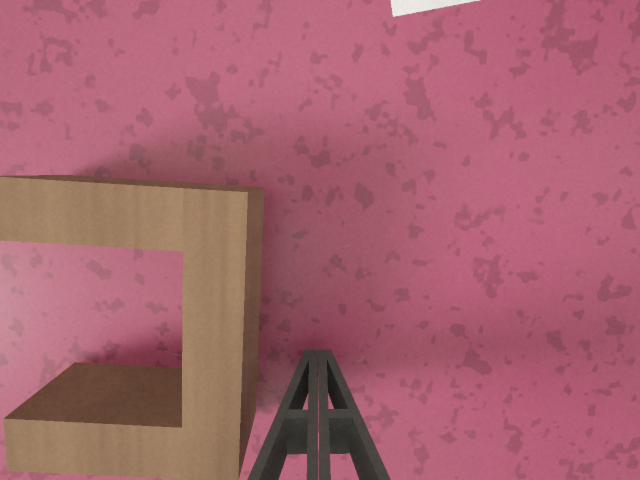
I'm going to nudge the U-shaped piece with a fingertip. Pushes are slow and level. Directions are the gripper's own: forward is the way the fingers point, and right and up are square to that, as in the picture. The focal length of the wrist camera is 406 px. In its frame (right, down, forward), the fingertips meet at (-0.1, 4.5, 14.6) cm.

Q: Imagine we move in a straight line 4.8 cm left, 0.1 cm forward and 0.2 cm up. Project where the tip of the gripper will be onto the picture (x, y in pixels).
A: (184, 361)

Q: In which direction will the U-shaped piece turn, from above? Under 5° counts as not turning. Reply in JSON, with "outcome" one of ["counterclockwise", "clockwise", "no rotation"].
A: {"outcome": "clockwise"}

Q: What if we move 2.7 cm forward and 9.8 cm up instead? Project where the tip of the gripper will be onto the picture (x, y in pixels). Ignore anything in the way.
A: (315, 58)

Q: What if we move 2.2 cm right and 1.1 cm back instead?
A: (383, 388)

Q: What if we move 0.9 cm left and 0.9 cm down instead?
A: (292, 381)
